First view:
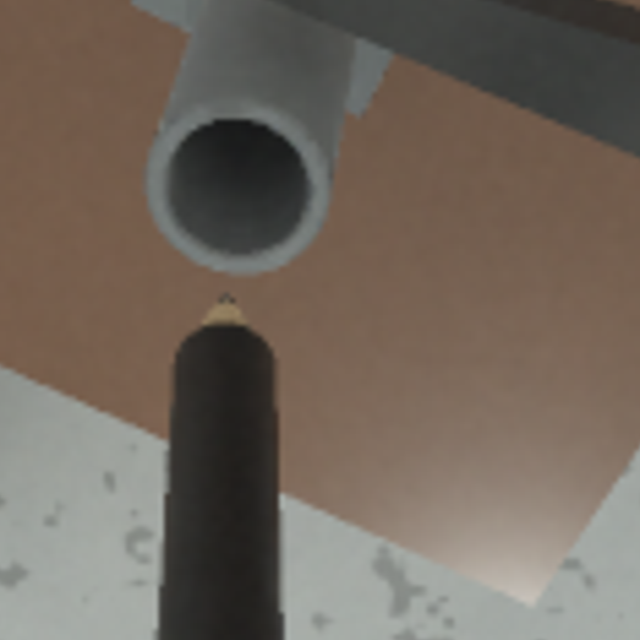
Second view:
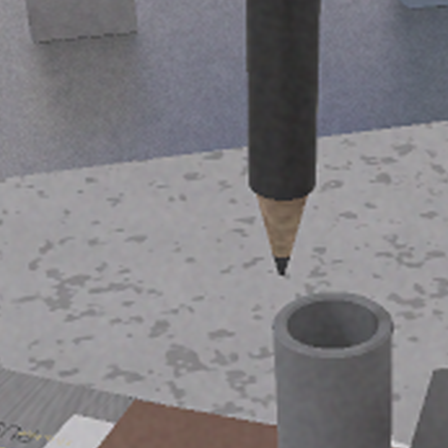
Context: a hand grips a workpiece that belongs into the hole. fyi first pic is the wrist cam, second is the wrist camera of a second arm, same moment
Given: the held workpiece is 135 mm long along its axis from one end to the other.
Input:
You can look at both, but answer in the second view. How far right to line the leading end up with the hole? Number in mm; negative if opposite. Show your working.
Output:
Leading end at [281, 274], hole at [332, 321]
Gap along the axis ≈ 7.4 mm
Pushed straight in, it lands at [283, 324]
Its miss has a component of 49.2 px left
Scale that way ≈ 7.9 px/mm
Offset = 49.2 / 7.9 = 6.2 mm
Final answer: 6.2
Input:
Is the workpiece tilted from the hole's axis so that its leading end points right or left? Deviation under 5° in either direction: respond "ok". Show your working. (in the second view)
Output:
Leading end at [281, 274]
30 mm back along its center line: [283, 52]
If it were straight, that would be at [271, 41]
The difference has a component of 11.8 px right
At about 9.19 px/mm, that's 11.8 / 9.19 = 1.3 mm
Its back end leans asin(1.3 / 30) = 2° that way, so its leading end points left
Final answer: ok
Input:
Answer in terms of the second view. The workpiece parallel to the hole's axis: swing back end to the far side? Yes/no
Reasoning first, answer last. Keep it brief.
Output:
Leading end at [281, 274]
30 mm back along its center line: [283, 52]
If it were straight, that would be at [271, 41]
The difference has a component of 10.0 px to the near side
At about 3.38 px/mm, that's 10.0 / 3.38 = 3.0 mm
Its back end leans asin(3.0 / 30) = 6° that way, so its leading end points to the far side
Final answer: yes
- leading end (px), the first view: [226, 298]
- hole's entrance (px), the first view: [237, 189]
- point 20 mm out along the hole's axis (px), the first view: [209, 296]
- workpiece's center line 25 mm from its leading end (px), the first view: [223, 440]
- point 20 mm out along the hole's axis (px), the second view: [330, 180]
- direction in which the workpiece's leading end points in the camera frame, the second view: [-0.09, 0.76, 0.65]
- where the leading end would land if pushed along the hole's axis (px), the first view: [235, 259]
